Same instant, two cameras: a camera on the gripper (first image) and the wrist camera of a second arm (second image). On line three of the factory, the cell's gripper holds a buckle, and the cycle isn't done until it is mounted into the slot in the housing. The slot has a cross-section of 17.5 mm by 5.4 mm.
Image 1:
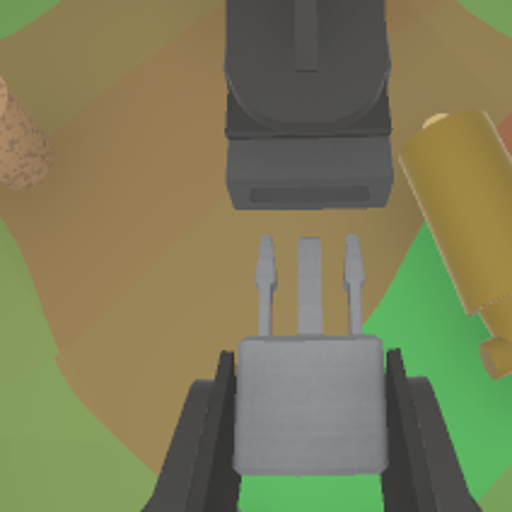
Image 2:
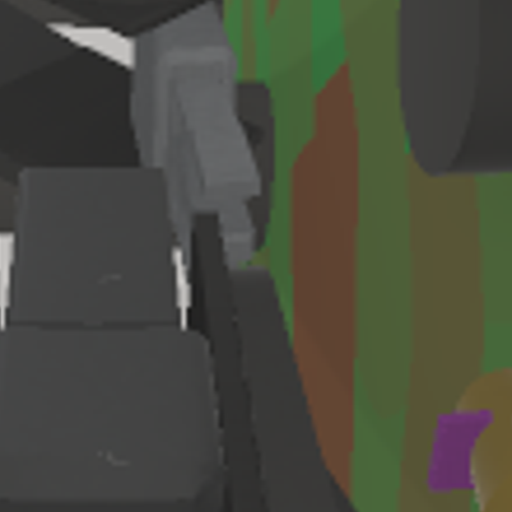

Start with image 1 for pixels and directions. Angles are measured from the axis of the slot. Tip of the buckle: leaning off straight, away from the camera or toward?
Away
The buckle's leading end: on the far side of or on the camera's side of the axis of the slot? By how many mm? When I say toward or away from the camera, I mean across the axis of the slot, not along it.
Far side, 11.1 mm
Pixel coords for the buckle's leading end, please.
[309, 240]
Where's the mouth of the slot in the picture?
[310, 195]
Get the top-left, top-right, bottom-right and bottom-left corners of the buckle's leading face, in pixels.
[261, 235], [357, 233], [356, 245], [263, 246]
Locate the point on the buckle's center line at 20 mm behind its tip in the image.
[310, 363]
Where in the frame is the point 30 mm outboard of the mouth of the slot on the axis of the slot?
[312, 407]
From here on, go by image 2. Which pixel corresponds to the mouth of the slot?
[93, 281]
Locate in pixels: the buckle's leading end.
[227, 253]
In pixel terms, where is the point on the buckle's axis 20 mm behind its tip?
[189, 126]
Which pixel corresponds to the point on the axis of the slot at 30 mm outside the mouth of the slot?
[93, 92]
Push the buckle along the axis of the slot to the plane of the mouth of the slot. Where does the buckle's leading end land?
[231, 276]
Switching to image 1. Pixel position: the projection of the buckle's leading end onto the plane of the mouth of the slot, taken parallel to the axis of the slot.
[309, 222]
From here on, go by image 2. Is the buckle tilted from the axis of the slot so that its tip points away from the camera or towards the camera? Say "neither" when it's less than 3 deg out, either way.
neither
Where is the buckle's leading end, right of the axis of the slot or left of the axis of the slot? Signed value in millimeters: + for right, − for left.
11.0
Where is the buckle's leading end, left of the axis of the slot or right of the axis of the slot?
Right
